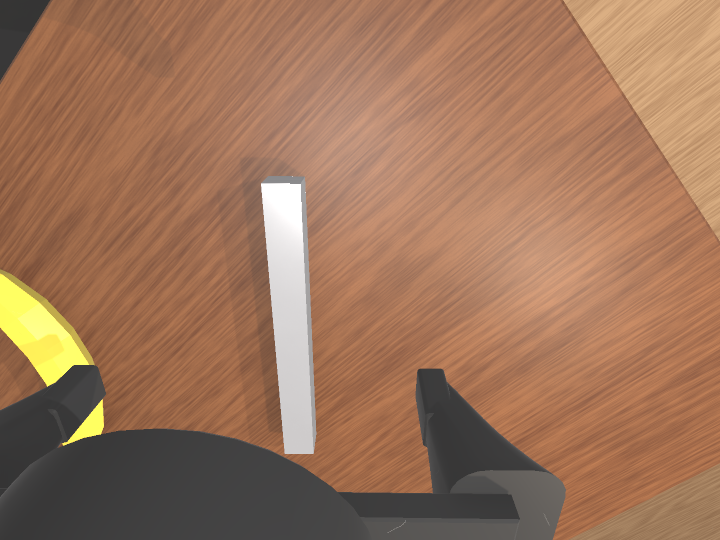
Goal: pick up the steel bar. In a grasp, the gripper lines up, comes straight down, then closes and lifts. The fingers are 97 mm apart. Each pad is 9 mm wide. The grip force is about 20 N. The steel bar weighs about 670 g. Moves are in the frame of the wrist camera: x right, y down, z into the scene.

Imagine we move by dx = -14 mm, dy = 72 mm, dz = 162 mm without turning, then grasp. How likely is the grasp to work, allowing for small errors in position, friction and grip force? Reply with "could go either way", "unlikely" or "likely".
unlikely

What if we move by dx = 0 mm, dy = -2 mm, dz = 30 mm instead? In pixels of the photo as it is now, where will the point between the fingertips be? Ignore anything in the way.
[278, 354]

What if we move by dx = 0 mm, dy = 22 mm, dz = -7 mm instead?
[253, 462]

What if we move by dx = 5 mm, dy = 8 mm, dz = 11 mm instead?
[280, 398]

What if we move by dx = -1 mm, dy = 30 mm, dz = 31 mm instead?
[276, 439]

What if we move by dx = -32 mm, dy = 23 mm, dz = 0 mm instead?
[156, 456]

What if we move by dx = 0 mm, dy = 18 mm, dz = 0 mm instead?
[259, 441]

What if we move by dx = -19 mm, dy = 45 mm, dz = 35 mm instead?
[232, 471]

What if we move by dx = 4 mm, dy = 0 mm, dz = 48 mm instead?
[295, 351]
